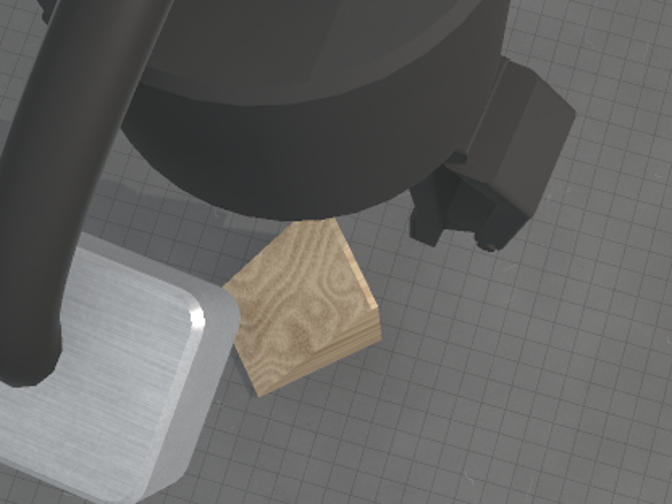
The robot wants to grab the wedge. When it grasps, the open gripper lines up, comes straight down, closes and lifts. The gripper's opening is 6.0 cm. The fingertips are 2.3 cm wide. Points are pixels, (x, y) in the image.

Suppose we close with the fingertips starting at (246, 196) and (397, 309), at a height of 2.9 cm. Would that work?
Yes.
